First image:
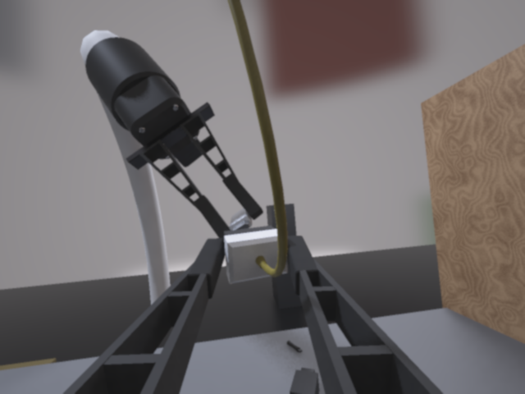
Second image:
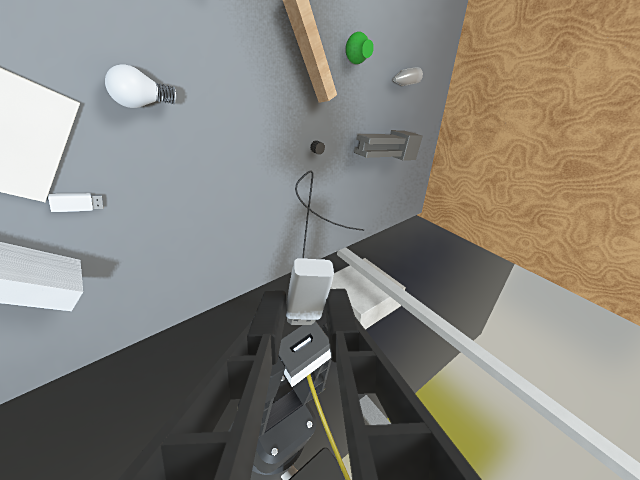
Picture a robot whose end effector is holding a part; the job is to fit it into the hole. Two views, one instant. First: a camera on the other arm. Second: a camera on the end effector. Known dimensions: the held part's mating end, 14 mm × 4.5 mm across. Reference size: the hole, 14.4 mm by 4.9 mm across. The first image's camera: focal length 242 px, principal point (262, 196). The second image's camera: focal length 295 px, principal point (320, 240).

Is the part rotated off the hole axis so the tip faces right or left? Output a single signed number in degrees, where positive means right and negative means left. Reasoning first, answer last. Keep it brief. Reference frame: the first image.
Tip at (240, 229)
30 mm back along its center line: (241, 218)
If it were straight, that would be at (232, 218)
The difference has a component of 8.2 px right
At about 1.19 px/mm, that's 8.2 / 1.19 = 6.9 mm
Its tail end leans asin(6.9 / 30) = 13° that way, so its tip points left
Final answer: -13

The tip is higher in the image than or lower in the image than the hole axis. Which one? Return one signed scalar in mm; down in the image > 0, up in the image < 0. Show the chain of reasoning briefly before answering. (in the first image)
Tip at (240, 229), hole at (248, 243)
Gap along the axis ≈ 28.6 mm
Pushed straight in, it lands at (250, 244)
Its miss has a component of 1.5 px down in the image
Scale that way ≈ 1.58 px/mm
Offset = 1.5 / 1.58 = 0.9 mm
Final answer: 0.9

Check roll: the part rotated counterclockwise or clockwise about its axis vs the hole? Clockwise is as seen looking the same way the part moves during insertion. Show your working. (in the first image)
Across its tip, its midline runs from (232, 235) to (248, 224)
Matched to the hole, that would run from (230, 230) to (250, 229)
So it's rolled about 32° clockwise
Final answer: clockwise

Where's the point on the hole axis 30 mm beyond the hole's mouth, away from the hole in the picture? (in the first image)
(238, 228)

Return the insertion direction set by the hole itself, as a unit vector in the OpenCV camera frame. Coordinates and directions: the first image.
[0.30, 0.18, -0.94]

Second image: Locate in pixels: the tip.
(300, 321)

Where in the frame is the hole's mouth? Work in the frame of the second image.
(302, 343)

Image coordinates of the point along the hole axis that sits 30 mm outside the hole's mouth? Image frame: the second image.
(299, 322)

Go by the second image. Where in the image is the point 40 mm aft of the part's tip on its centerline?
(313, 268)

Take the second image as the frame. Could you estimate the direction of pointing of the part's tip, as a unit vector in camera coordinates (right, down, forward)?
[-0.18, 0.72, 0.67]

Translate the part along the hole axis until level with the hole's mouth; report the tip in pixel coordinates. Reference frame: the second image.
(303, 341)
